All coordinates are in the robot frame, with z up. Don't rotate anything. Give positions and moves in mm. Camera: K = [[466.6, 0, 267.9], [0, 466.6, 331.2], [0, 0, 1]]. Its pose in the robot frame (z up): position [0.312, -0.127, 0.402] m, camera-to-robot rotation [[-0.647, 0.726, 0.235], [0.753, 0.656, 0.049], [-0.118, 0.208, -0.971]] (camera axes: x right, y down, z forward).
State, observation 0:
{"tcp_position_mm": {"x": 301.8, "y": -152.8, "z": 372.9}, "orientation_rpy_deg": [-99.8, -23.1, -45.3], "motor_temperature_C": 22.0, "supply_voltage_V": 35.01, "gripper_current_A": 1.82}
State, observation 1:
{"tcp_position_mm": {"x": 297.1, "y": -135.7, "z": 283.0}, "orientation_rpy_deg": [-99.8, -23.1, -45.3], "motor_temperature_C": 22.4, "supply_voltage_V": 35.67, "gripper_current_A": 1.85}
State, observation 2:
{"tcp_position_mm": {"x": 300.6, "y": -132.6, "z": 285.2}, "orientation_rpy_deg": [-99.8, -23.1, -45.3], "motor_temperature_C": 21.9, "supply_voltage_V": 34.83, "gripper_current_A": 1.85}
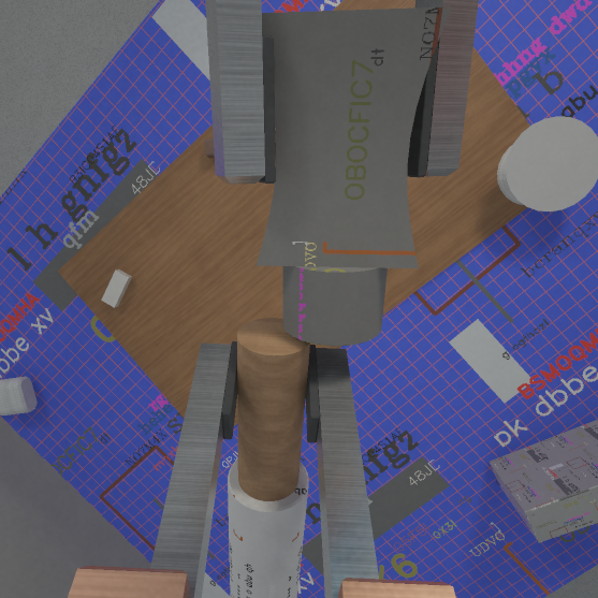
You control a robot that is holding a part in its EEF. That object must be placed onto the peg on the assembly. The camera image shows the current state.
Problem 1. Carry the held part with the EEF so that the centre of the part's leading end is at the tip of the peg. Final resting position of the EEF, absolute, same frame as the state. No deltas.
{"x": 312.1, "y": -142.7, "z": 289.7}
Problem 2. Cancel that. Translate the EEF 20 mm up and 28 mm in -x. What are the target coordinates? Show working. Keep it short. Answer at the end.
Now at {"x": 300.6, "y": -132.6, "z": 285.2}
Move by {"x": -28.0, "y": 0.0, "z": 20.0}
x: 300.6 - 28.0 = 272.6
y: -132.6 + 0.0 = -132.6
z: 285.2 + 20.0 = 305.2
Answer: {"x": 272.6, "y": -132.6, "z": 305.2}
